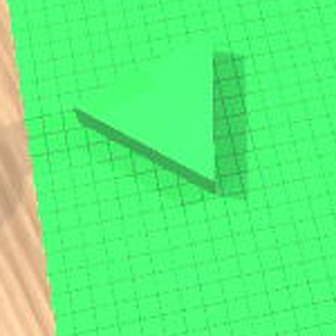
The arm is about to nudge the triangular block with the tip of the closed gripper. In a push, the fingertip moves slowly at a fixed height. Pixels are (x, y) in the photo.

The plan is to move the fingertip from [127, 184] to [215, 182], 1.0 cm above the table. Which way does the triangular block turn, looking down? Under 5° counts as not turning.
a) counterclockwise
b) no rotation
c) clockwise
a
